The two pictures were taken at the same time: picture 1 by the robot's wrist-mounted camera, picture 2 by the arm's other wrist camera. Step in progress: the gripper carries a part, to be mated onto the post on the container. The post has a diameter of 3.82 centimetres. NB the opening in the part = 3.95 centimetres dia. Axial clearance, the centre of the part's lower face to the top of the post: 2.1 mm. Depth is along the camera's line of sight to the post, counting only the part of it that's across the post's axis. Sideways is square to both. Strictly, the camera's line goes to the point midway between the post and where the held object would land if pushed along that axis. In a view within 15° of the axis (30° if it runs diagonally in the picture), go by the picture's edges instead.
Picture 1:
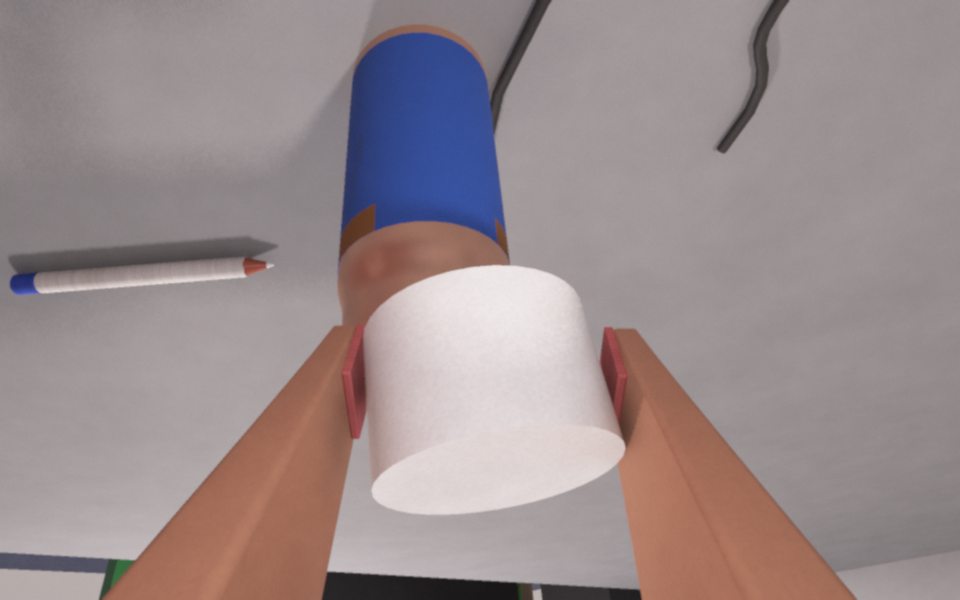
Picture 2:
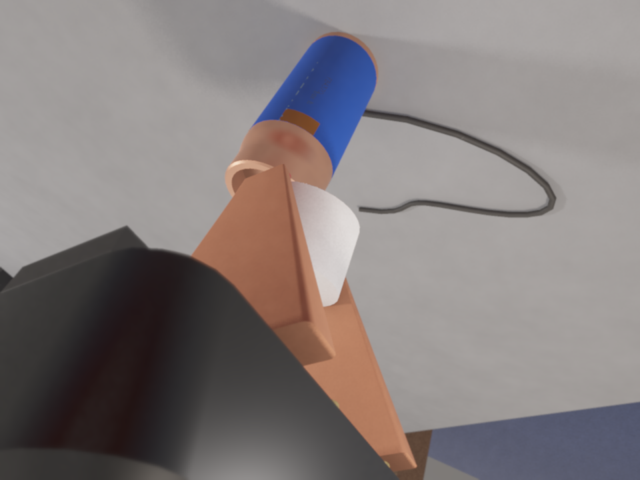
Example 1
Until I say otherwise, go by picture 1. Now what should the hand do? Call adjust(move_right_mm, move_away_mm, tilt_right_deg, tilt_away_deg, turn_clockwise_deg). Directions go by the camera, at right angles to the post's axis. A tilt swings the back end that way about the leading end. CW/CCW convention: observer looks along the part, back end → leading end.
adjust(-10.0, 16.2, -5, 0, 0)

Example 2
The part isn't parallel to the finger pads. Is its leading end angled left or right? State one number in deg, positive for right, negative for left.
-10.0

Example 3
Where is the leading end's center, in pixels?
[474, 331]

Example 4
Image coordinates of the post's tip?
[427, 362]

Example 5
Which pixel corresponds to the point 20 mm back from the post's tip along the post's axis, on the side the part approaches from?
[429, 450]

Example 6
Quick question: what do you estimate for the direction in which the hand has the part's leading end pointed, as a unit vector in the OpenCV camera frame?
[-0.16, -0.82, 0.55]

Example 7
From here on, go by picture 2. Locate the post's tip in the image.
[266, 197]

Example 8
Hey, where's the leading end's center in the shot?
[307, 216]

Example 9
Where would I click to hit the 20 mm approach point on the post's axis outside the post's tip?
[244, 234]

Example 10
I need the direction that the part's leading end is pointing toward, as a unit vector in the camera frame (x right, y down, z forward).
[0.31, -0.83, 0.47]

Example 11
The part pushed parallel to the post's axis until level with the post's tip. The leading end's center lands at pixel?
[309, 212]

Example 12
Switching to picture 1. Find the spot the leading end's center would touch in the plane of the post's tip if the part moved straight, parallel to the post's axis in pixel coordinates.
[473, 322]
